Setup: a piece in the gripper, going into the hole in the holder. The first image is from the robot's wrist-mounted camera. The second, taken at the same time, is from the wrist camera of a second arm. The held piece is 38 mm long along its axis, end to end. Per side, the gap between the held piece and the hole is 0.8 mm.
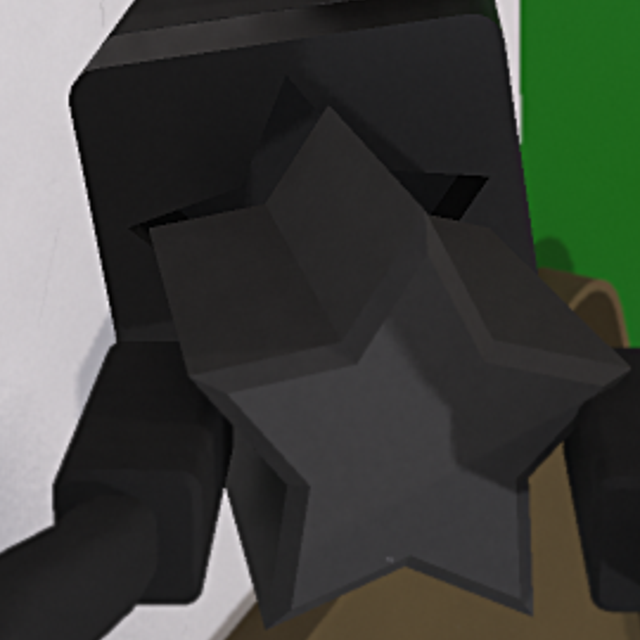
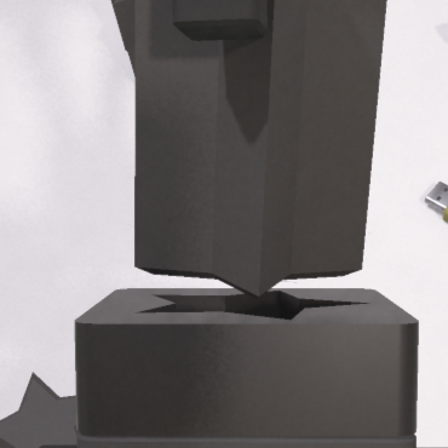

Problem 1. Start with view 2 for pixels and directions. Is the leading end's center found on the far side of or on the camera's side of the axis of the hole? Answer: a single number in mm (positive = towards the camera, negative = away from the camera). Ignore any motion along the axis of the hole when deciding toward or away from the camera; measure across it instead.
0

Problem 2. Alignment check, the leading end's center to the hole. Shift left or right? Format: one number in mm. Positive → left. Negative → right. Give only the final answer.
0

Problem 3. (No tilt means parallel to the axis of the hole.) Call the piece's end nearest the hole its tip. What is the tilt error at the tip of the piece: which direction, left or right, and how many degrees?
Left, 3°

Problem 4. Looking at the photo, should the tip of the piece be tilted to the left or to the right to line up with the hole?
To the right.

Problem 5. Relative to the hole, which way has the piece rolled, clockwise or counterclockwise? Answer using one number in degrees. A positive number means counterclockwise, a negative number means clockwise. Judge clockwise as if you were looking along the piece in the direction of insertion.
-12

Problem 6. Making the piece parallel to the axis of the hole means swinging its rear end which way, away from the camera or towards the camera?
away

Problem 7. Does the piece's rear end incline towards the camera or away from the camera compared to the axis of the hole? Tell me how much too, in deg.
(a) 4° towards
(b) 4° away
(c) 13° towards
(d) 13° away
c
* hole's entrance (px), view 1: [317, 258]
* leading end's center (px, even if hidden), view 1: [317, 278]
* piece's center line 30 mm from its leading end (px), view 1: [391, 406]
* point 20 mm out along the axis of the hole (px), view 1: [304, 352]
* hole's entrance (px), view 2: [245, 303]
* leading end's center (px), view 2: [245, 266]
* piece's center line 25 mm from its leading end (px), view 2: [254, 70]
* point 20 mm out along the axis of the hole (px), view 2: [245, 149]
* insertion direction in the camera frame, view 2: [0.00, 0.99, 0.11]
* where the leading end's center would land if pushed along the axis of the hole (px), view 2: [245, 303]
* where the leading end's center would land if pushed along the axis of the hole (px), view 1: [320, 257]

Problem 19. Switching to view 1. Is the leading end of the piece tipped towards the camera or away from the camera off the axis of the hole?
away
